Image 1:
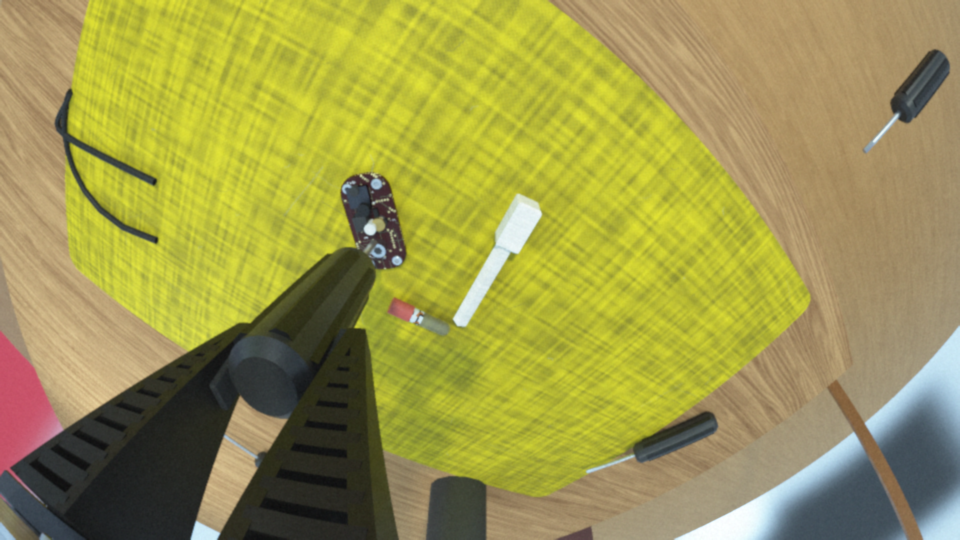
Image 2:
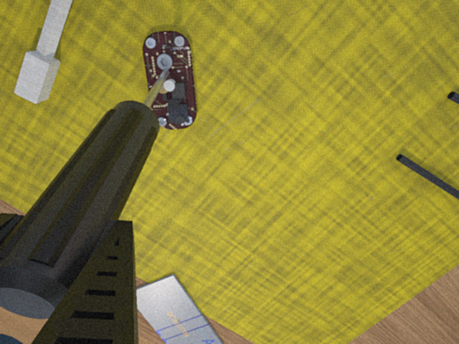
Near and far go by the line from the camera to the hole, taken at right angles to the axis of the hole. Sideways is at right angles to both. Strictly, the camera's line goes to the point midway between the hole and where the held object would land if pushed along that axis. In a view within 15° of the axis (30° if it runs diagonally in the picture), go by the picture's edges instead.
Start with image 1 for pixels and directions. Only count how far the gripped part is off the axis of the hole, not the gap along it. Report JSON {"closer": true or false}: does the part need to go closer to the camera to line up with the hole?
{"closer": false}
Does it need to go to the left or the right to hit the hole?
right
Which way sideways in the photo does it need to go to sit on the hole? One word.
right
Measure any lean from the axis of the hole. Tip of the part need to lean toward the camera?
Yes
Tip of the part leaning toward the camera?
No
